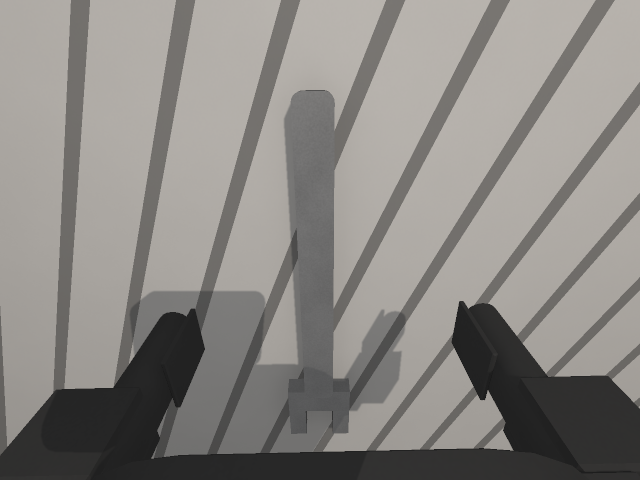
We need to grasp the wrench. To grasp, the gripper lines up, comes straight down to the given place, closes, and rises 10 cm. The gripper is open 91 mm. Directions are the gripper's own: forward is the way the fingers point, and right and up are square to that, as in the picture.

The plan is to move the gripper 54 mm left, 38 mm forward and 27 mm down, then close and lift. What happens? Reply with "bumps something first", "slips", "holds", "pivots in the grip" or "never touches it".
bumps something first
